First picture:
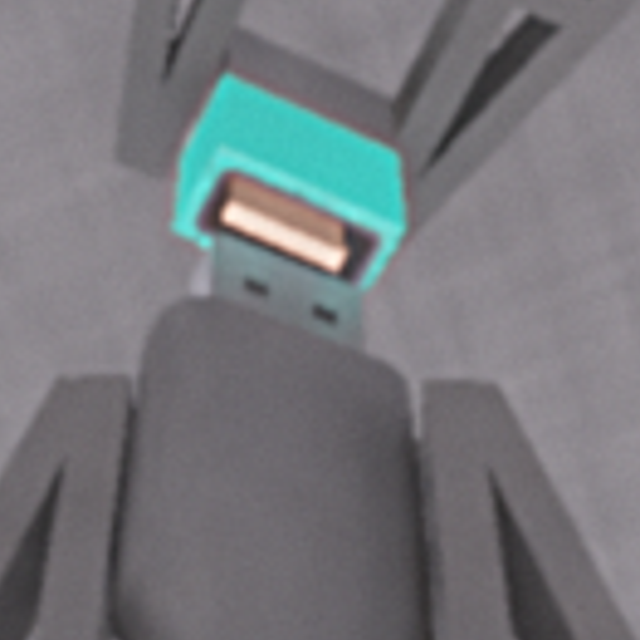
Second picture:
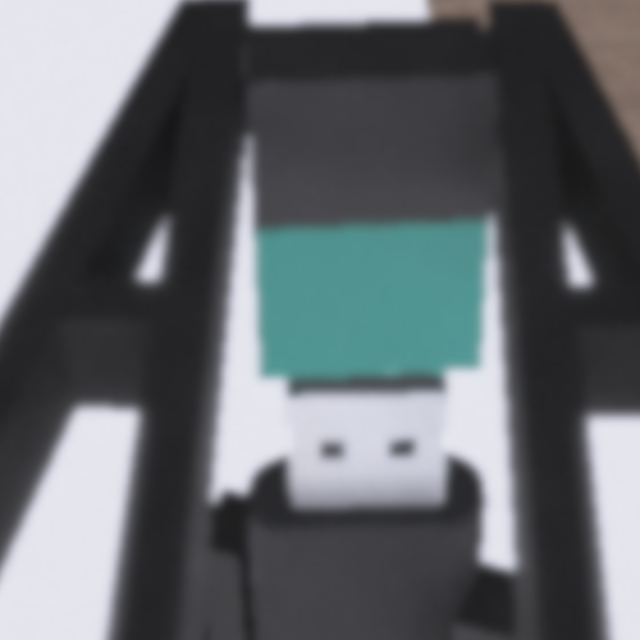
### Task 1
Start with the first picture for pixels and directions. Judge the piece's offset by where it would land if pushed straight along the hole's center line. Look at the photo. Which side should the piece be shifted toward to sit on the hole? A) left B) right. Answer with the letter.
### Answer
B

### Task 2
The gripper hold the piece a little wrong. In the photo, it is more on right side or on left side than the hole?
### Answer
Left side

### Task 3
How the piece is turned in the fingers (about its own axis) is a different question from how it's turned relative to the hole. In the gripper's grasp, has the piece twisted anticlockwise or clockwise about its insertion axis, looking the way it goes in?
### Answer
Clockwise

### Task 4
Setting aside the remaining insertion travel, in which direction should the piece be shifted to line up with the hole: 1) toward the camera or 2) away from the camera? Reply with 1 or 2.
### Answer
1
